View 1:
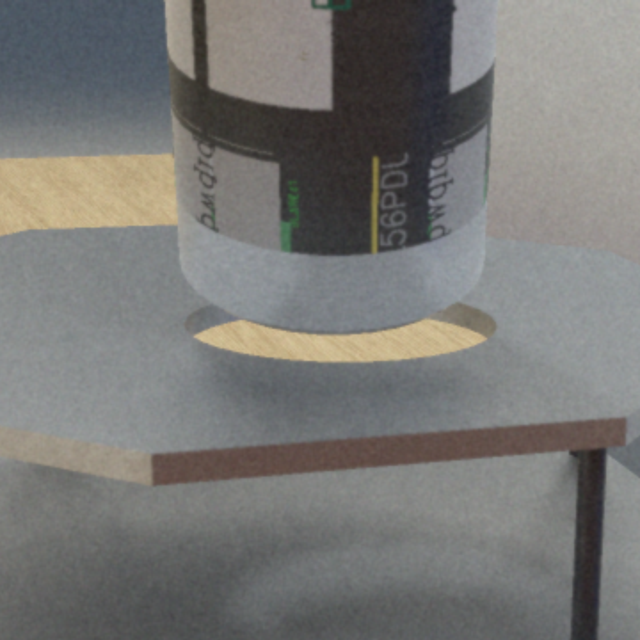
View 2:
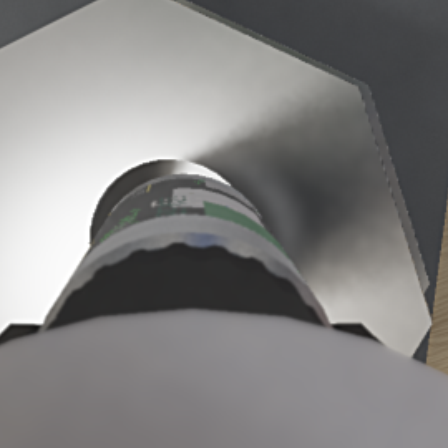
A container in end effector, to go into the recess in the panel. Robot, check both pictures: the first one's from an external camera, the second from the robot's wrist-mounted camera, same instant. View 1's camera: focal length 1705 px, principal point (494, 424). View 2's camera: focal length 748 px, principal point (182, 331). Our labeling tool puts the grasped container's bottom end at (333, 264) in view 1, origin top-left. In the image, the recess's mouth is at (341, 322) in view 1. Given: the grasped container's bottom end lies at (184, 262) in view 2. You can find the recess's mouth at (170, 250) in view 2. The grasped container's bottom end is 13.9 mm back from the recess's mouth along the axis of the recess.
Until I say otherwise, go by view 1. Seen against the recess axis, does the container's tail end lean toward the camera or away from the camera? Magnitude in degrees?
Toward, 17 degrees
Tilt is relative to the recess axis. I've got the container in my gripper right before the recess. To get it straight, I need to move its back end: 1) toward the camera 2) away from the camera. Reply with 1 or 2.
2
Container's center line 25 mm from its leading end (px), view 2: (184, 279)
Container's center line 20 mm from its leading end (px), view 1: (333, 170)
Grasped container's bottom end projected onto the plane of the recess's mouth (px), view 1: (333, 332)
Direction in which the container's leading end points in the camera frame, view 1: [-0.05, 0.83, 0.55]
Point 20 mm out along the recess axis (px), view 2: (152, 262)
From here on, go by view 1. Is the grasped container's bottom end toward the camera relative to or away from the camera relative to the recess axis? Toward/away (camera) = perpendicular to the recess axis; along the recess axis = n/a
Toward
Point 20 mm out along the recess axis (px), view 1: (342, 225)
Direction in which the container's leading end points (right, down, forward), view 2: [0.00, -0.29, 0.96]
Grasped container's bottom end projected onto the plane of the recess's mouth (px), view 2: (195, 253)
